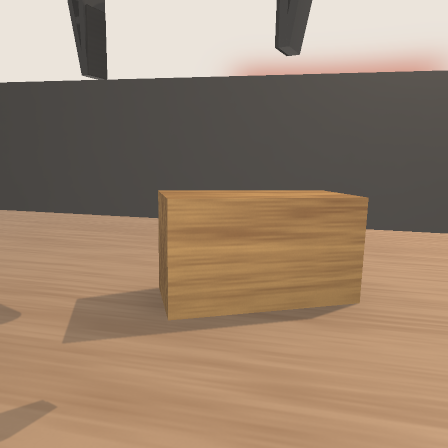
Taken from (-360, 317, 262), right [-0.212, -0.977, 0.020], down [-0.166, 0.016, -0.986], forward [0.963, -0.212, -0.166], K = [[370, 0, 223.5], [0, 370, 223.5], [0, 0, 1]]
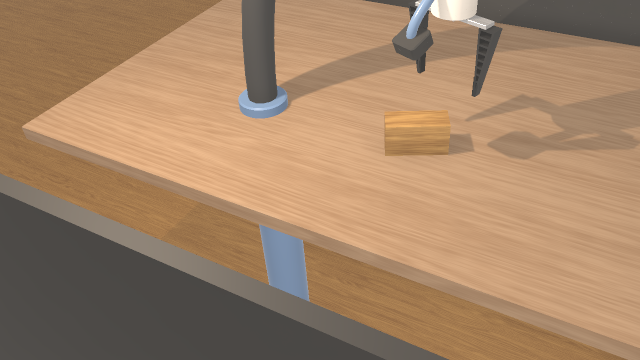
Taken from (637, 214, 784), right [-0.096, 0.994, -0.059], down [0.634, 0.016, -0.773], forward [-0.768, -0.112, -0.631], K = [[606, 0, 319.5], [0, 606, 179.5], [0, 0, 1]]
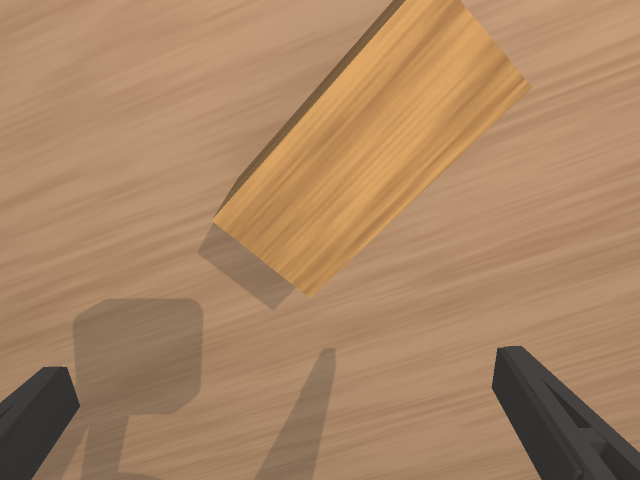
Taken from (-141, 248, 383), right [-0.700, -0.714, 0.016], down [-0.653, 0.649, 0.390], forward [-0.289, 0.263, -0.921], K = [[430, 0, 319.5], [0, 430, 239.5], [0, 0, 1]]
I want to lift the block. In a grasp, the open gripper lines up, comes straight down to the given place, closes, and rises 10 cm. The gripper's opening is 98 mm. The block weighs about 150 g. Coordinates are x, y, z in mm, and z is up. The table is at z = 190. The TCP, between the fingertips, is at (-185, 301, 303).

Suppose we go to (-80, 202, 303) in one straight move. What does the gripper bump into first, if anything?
Nothing
